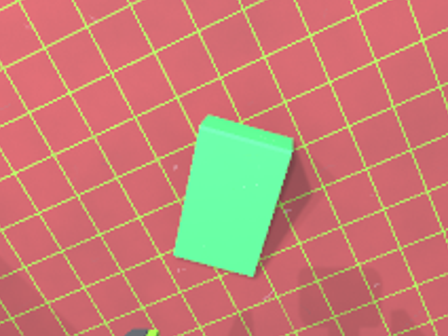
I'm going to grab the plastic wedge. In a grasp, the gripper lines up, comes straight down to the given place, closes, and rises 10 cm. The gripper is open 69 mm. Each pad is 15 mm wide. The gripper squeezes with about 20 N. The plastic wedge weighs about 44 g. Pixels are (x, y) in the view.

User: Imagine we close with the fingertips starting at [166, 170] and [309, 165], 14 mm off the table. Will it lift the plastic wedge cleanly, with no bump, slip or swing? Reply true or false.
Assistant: true
